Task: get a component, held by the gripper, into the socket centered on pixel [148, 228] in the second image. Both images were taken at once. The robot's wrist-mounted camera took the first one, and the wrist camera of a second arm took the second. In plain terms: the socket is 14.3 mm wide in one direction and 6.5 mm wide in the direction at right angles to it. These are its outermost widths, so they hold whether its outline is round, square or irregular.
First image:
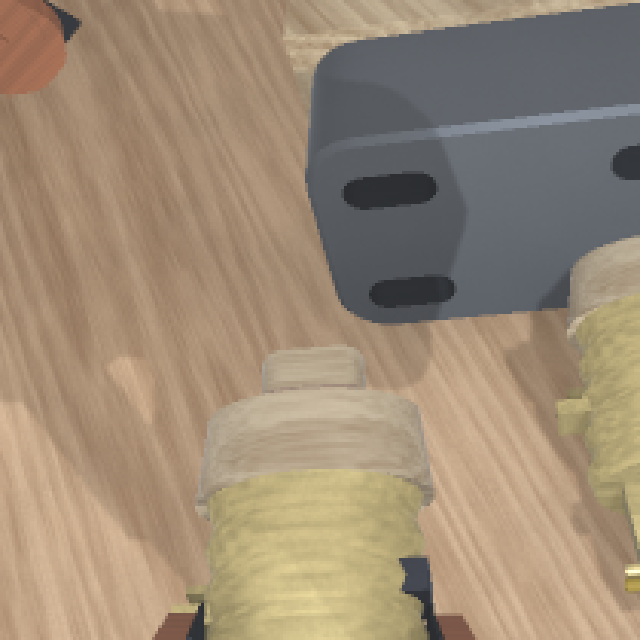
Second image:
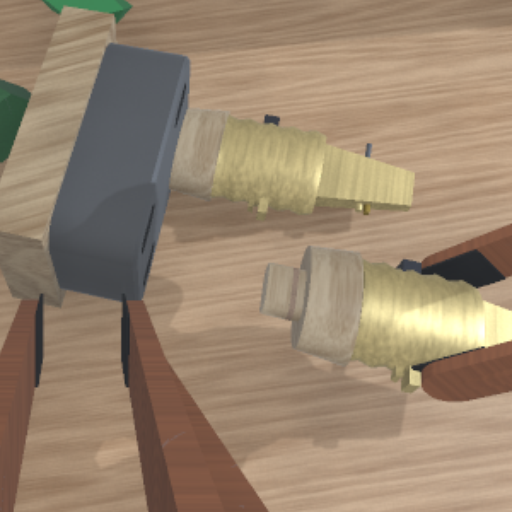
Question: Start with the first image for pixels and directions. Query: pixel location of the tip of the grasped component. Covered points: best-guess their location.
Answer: [313, 360]

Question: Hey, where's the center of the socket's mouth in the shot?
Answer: [389, 191]

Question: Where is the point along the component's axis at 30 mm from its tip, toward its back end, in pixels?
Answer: [315, 558]

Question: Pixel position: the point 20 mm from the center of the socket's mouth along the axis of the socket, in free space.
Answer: [387, 290]

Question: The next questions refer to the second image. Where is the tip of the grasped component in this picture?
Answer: [264, 287]

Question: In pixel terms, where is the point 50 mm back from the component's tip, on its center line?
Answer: [461, 333]

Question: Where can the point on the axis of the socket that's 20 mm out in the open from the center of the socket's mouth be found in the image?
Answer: [223, 244]

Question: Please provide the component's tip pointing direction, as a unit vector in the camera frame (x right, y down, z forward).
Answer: [-0.97, -0.23, 0.02]

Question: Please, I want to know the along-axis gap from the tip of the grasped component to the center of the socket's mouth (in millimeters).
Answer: 32 mm

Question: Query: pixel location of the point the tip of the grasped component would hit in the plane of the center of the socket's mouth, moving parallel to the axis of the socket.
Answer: [139, 261]

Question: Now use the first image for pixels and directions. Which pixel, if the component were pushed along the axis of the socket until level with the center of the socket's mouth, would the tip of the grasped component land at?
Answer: [324, 194]

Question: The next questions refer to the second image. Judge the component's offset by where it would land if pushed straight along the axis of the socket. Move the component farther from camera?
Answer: Yes

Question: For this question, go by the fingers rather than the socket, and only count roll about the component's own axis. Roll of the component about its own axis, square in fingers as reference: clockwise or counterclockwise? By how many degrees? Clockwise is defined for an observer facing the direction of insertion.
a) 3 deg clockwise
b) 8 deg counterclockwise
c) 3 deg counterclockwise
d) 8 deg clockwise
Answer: b

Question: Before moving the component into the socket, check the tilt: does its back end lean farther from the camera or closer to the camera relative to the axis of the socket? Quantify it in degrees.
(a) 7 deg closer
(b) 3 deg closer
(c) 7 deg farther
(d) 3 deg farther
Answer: c

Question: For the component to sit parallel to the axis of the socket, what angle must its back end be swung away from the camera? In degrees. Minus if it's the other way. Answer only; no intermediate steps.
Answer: -7

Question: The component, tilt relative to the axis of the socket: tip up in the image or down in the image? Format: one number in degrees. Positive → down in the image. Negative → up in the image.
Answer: -1

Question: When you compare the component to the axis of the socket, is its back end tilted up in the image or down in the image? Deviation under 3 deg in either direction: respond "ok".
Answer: ok
